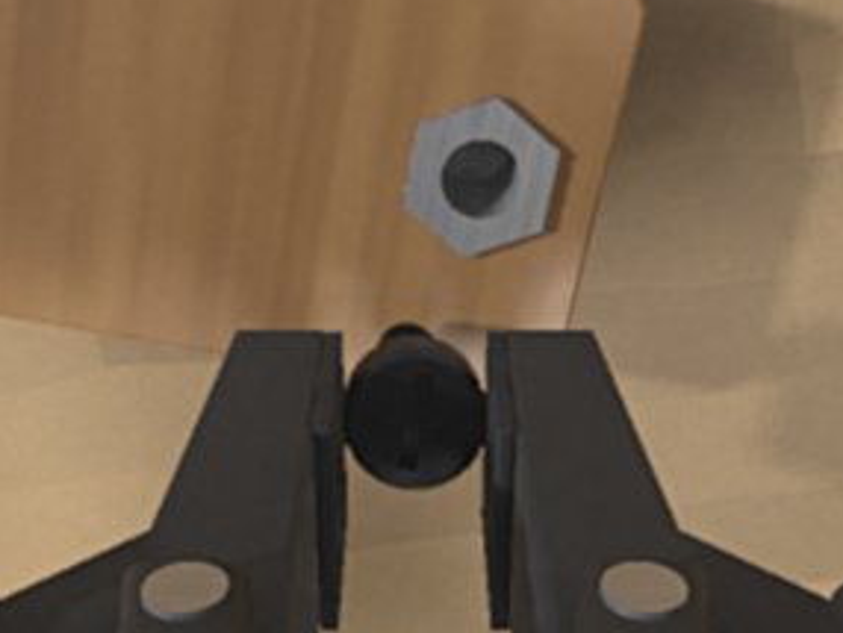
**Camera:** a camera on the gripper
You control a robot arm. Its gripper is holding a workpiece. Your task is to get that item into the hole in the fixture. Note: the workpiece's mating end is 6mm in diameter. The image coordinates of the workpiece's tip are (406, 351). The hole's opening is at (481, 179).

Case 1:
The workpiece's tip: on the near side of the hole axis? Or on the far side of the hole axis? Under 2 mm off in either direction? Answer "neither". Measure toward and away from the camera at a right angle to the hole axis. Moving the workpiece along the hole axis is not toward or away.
Far side
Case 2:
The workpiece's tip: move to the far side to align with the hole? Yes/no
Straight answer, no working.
No
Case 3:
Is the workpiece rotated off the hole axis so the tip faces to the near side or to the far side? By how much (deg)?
9° to the far side
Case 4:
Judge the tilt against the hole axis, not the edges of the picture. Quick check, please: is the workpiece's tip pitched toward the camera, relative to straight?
No
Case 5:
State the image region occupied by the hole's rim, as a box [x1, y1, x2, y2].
[440, 139, 521, 218]
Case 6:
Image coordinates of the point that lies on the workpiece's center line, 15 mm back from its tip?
(411, 386)
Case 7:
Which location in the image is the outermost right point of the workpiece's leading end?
(436, 348)
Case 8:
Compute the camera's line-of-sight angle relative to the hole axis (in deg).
14
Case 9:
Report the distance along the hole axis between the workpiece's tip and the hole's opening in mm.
Hard to tell from nearly end-on: about 0 to 13 mm. A look from the side would settle it.
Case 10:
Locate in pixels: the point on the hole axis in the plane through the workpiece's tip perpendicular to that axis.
(482, 186)
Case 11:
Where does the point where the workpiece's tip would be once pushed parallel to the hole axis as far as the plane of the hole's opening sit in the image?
(406, 341)
